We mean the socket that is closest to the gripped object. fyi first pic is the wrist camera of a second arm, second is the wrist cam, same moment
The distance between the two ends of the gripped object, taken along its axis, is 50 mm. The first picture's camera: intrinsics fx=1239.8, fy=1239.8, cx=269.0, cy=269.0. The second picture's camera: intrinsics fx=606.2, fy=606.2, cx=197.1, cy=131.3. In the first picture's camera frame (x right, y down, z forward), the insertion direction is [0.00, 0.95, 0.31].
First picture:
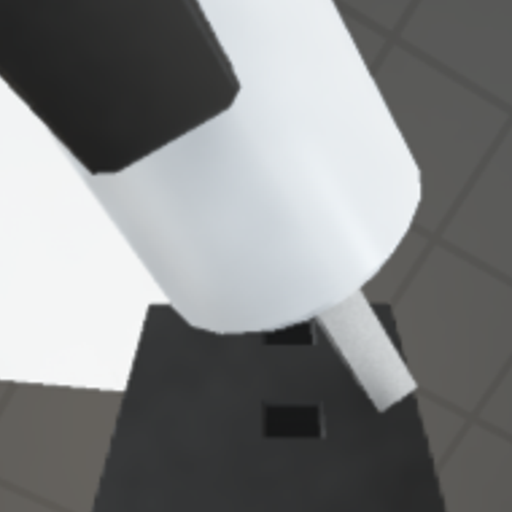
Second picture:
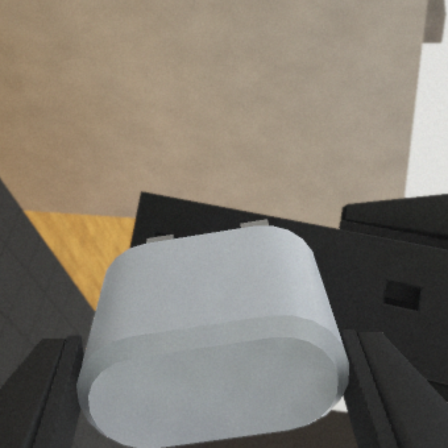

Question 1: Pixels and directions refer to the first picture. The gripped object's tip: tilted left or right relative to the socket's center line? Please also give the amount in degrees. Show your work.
Tip at (338, 325)
20 mm back along its center line: (244, 174)
If it were straight, that would be at (342, 123)
The difference has a component of 96.1 px left
At about 11.04 px/mm, that's 96.1 / 11.04 = 8.7 mm
Its rear end leans asin(8.7 / 20) = 26° that way, so its tip points right
Answer: 26 deg right
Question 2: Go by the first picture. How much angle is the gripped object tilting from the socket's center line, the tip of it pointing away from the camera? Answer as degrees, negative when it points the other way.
+22
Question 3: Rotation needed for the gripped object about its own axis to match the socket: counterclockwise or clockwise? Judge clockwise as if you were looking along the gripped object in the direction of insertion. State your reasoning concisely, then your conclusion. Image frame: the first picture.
Across its tip, its midline runs from (321, 337) to (355, 314)
Matched to the socket, that would run from (320, 333) to (357, 317)
So it's rolled about 18° counterclockwise
Answer: Clockwise
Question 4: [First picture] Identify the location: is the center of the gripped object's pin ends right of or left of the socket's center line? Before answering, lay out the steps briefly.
Tip at (338, 325), socket at (290, 371)
Gap along the axis ≈ 4.9 mm
Pushed straight in, it lands at (337, 371)
Its miss has a component of 46.8 px right
Scale that way ≈ 10.12 px/mm
Offset = 46.8 / 10.12 = 4.6 mm
Answer: Right
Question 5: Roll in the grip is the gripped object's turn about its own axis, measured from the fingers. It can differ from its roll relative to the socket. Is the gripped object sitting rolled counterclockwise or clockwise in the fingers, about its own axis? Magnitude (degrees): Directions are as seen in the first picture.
9 deg counterclockwise
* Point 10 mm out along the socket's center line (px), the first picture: (291, 275)
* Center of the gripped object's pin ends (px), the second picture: (208, 235)
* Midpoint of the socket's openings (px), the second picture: (208, 254)
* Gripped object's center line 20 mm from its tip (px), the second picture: (209, 285)
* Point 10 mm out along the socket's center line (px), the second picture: (198, 255)
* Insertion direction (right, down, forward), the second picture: [0.26, 0.17, 0.95]
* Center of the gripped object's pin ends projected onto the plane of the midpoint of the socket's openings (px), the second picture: (213, 235)
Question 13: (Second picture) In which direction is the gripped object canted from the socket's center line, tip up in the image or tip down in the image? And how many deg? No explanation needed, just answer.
30 deg up
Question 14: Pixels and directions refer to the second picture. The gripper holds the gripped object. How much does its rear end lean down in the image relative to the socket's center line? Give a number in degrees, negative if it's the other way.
+30
